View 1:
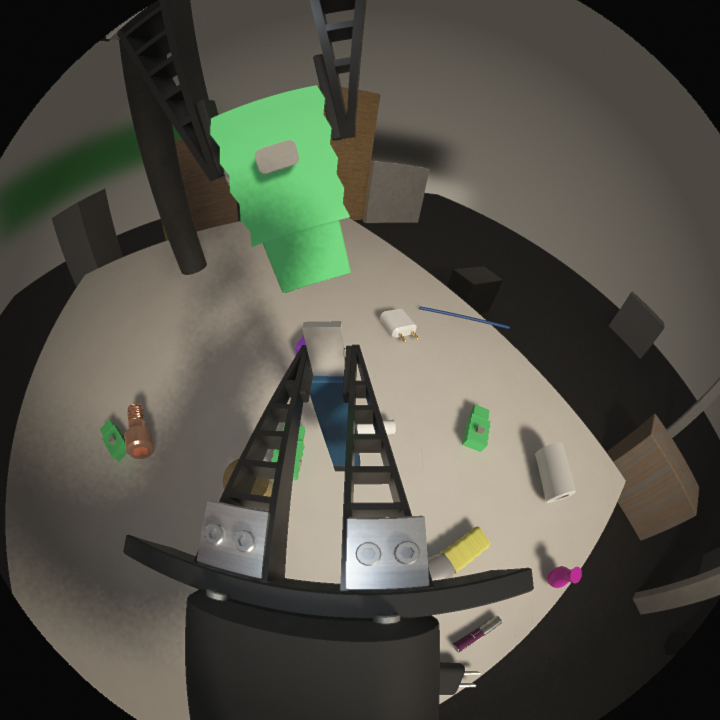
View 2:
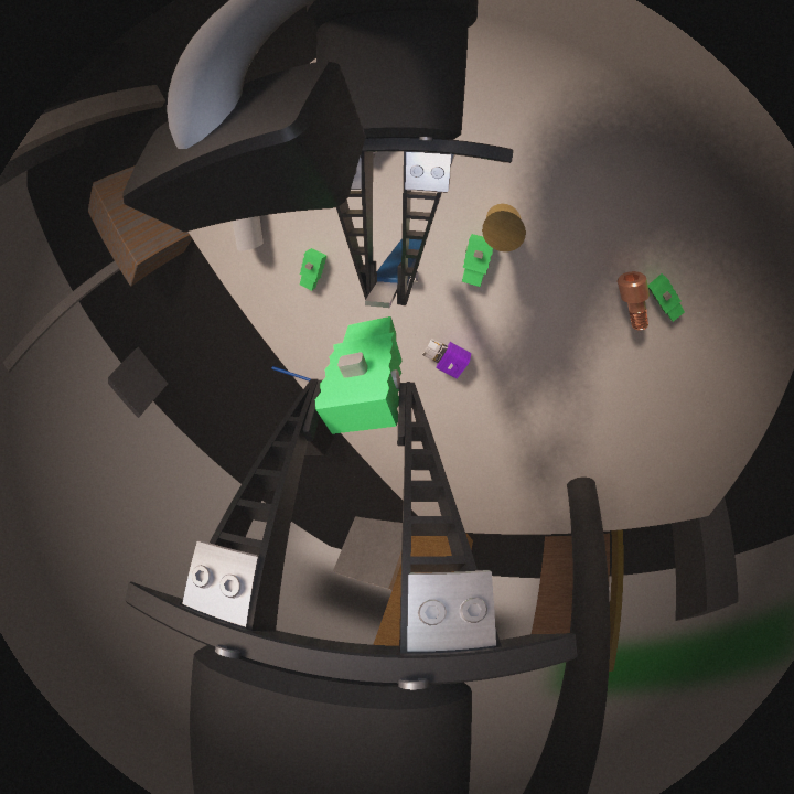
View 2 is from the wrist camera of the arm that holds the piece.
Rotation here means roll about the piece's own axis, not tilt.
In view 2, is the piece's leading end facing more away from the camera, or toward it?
away

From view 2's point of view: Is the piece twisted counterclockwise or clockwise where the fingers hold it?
counterclockwise

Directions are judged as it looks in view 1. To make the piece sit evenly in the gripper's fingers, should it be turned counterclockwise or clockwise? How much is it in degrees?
15 degrees clockwise
